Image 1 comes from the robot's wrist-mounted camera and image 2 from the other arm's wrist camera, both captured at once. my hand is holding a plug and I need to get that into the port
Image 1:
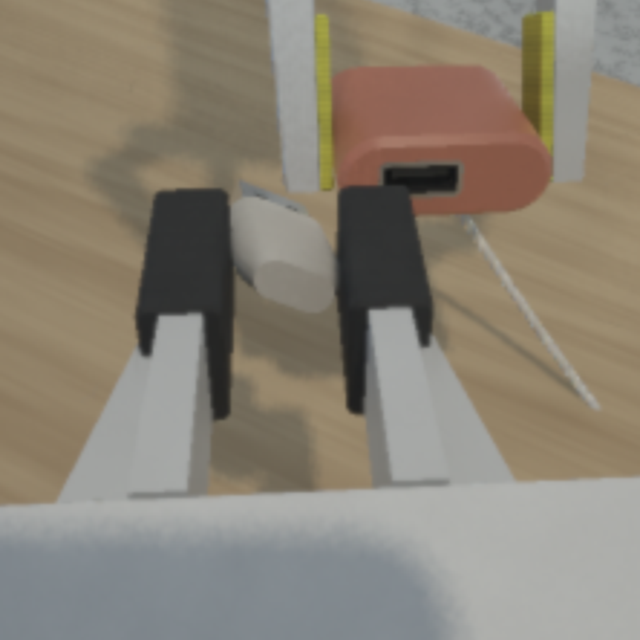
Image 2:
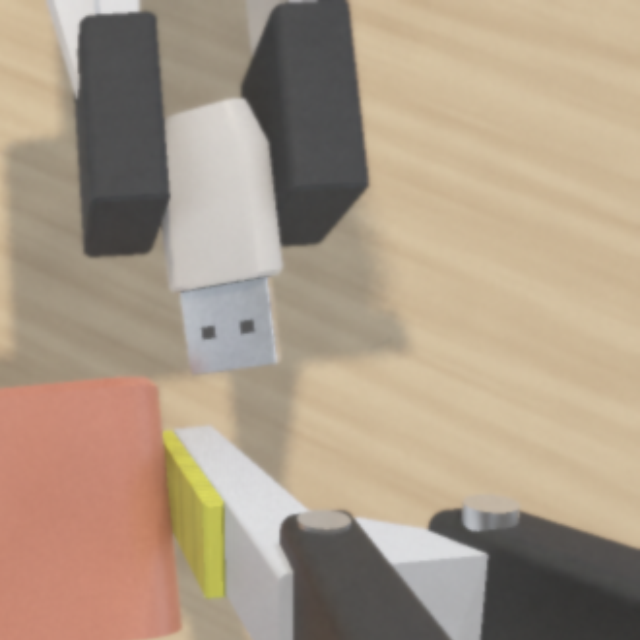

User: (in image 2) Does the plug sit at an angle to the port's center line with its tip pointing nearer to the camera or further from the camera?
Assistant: further

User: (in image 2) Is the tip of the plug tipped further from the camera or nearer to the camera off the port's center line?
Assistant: further

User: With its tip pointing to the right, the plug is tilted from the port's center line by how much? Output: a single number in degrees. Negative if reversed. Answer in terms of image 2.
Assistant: 2

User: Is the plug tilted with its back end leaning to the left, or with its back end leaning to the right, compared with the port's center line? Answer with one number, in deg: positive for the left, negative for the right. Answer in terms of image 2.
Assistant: 2

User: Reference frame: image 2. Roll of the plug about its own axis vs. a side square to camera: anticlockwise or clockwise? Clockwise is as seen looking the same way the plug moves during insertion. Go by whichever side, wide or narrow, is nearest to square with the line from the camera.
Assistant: clockwise

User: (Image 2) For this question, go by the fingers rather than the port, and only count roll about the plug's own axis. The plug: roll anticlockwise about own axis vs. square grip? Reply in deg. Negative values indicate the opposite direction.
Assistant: -25

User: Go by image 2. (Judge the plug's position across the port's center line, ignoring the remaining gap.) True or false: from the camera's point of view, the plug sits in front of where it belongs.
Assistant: False

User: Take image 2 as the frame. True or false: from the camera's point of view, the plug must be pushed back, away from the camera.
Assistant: False

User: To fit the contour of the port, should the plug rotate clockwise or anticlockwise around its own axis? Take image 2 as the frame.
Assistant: anticlockwise
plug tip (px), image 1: (267, 204)
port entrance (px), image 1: (420, 179)
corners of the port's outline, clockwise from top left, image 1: (383, 167), (459, 164), (456, 191), (383, 194)
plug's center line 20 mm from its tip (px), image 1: (281, 247)
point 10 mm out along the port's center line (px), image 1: (432, 208)
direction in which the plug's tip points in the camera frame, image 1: [-0.20, -0.36, 0.91]
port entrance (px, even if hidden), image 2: (57, 388)
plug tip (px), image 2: (235, 369)
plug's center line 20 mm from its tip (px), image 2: (217, 225)
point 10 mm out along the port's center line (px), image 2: (50, 316)
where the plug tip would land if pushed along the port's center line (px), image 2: (236, 373)
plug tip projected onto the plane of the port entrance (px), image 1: (267, 203)
